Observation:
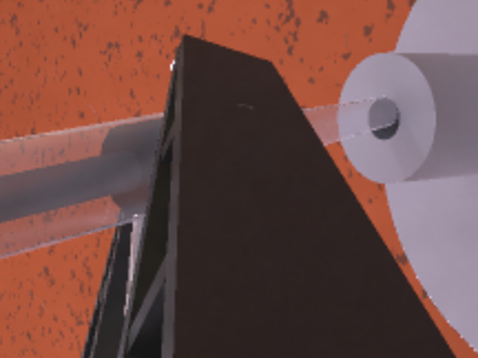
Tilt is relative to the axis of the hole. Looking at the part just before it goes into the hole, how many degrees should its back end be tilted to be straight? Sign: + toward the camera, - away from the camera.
-9°

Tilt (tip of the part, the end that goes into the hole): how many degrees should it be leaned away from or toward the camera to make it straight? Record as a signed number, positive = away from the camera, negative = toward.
-9°

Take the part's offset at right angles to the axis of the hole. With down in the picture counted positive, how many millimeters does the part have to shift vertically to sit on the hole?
0.9 mm

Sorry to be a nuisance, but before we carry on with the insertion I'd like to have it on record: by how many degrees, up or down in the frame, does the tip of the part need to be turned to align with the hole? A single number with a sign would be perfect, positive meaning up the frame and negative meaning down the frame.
-6°

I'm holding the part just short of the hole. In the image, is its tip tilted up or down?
Up

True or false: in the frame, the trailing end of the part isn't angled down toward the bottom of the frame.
False

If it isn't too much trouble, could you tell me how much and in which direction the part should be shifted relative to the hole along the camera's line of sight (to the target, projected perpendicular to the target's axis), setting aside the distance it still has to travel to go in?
0.8 mm away from the camera

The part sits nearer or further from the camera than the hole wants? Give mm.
Nearer, 0.8 mm.

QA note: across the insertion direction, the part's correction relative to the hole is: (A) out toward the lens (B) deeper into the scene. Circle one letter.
B
